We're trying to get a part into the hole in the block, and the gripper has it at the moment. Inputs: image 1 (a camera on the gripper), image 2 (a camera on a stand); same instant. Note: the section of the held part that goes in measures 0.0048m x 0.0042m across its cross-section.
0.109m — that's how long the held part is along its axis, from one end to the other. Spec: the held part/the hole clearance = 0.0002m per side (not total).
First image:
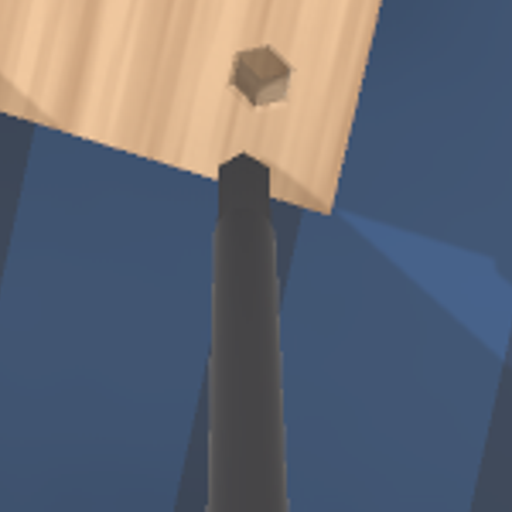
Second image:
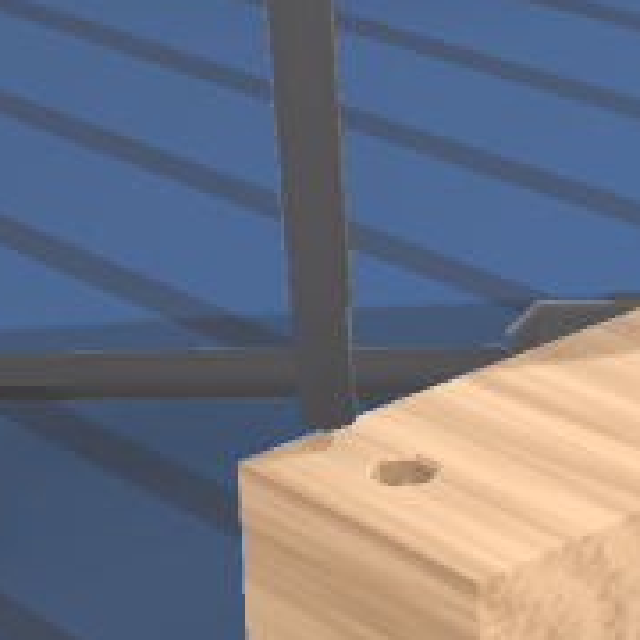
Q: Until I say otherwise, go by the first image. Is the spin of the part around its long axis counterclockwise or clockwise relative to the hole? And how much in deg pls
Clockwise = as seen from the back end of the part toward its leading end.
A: 14° counterclockwise
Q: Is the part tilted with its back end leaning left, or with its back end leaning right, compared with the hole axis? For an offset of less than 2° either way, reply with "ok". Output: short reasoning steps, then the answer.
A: Leading end at (243, 179)
30 mm back along its center line: (246, 388)
If it were straight, that would be at (205, 400)
The difference has a component of 37.8 px right
At about 15.22 px/mm, that's 37.8 / 15.22 = 2.5 mm
Its back end leans asin(2.5 / 30) = 5° that way, so its leading end points left
Answer: right
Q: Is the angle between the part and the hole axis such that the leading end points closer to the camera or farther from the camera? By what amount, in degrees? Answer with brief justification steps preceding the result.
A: Leading end at (243, 179)
30 mm back along its center line: (246, 388)
If it were straight, that would be at (205, 400)
The difference has a component of 21.4 px closer to the camera
At about 14.69 px/mm, that's 21.4 / 14.69 = 1.5 mm
Its back end leans asin(1.5 / 30) = 3° that way, so its leading end points farther from the camera
Answer: 3° farther
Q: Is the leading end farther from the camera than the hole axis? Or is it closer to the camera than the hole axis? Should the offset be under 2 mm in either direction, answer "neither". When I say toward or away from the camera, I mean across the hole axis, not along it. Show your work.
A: The first image: leading end at (243, 179), hole at (261, 79)
The second image: leading end at (328, 418), hole at (402, 469)
Let g be the gap along the axis, d the offset away from the first image's camera, and s the offset to the right in the first image
s ≈ -0.1 mm
In the first image it looks 7.9 mm out along the axis: 0.41 g + 0.91 d = 7.9
In the second image it looks 3.9 mm out along the axis: 0.9 g + 0.31 d - 0.3 s = 3.9
Solving: g = 1.6 mm, d = 8.0 mm
Answer: farther
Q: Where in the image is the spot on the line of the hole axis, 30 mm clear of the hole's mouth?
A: (228, 273)
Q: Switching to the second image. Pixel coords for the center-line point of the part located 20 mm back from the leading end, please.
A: (311, 177)
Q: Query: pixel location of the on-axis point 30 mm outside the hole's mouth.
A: (390, 80)
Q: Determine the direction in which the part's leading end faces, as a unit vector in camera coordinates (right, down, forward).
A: [0.08, 0.92, 0.38]
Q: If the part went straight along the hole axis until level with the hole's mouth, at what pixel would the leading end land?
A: (329, 438)
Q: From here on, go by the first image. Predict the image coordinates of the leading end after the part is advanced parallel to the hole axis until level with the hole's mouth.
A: (245, 170)
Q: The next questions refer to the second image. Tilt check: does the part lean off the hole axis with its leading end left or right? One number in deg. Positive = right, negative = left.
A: 2
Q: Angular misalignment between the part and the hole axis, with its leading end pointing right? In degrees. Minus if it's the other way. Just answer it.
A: 2
